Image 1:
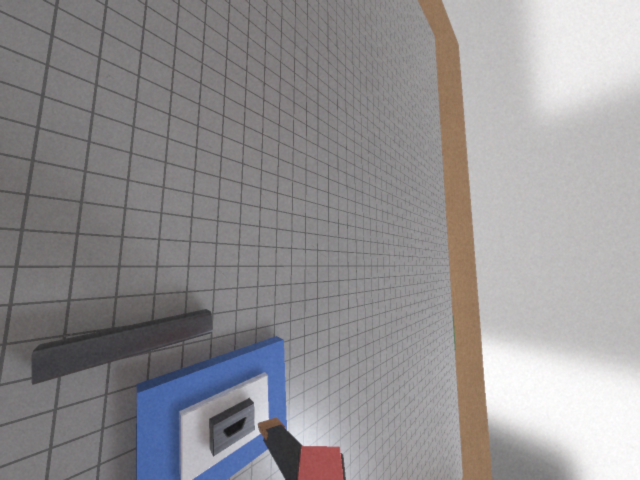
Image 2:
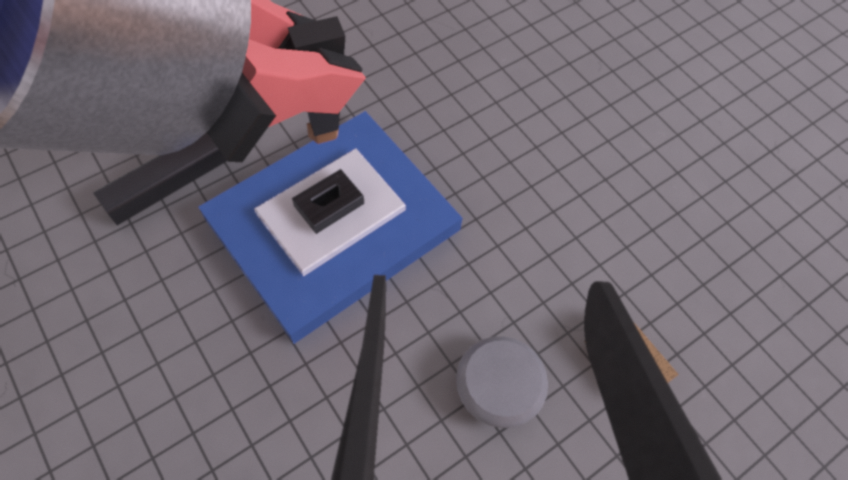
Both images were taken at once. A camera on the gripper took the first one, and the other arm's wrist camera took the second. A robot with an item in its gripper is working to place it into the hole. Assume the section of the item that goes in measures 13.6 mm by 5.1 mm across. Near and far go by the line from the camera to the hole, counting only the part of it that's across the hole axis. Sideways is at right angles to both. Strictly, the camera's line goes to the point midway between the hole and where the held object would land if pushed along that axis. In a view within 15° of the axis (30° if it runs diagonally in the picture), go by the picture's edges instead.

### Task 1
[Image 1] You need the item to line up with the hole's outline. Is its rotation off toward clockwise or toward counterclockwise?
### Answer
It's off toward clockwise.

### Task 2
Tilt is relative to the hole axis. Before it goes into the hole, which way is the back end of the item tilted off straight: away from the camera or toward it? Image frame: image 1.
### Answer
The back end is tilted 4° away from the camera.

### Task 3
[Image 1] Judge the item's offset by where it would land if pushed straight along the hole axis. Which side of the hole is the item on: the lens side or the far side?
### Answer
the lens side

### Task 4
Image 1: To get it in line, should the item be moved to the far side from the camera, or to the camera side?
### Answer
To the far side from the camera, 5.4 mm.

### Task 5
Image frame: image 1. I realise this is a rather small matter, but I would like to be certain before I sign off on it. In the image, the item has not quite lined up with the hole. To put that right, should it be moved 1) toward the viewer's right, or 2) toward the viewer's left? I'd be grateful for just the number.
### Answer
2

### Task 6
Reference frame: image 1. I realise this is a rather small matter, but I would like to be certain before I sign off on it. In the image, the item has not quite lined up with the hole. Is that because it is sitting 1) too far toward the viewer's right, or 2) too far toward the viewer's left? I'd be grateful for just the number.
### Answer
1

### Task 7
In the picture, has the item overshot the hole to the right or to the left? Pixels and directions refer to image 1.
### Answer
It has overshot to the right.
